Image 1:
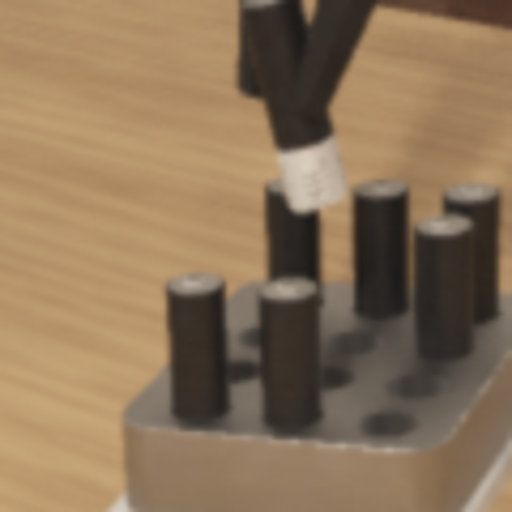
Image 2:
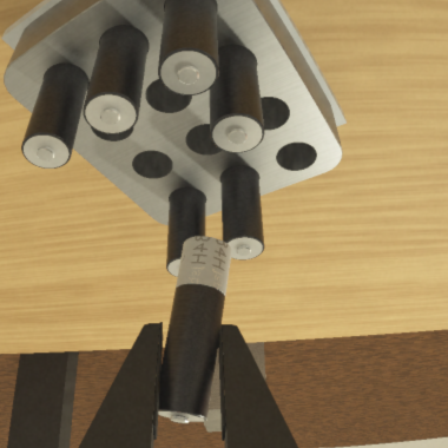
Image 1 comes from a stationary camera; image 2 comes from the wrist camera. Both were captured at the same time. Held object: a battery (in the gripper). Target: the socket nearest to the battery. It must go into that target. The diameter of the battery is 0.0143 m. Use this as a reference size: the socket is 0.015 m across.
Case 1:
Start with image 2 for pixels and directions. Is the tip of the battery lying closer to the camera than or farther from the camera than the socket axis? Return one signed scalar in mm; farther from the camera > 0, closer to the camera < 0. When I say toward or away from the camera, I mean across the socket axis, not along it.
0.0
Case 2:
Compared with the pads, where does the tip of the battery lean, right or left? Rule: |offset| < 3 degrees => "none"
right
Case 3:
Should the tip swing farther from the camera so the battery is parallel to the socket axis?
yes
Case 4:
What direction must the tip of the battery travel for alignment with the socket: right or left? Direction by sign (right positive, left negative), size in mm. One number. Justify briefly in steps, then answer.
Tip at (207, 247), socket at (207, 139)
Gap along the axis ≈ 45.8 mm
Pushed straight in, it lands at (207, 139)
Its miss has a component of 0.0 px right
Scale that way ≈ 2.9 px/mm
Offset = 0.0 / 2.9 = 0.0 mm
Answer: 0.0
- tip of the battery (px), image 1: (319, 200)
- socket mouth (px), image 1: (323, 378)
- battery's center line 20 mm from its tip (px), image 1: (299, 120)
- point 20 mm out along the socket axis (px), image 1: (321, 302)
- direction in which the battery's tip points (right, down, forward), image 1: [0.31, 0.84, 0.45]
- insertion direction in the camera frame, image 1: [0.12, 0.85, 0.52]
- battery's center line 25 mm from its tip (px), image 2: (194, 327)
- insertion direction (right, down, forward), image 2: [0.00, -0.88, 0.48]
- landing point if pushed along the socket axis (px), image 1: (323, 378)
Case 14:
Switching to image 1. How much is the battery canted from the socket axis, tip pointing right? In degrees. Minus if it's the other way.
12
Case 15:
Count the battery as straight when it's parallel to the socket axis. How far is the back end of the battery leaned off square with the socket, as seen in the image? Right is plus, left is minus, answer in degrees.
-12°
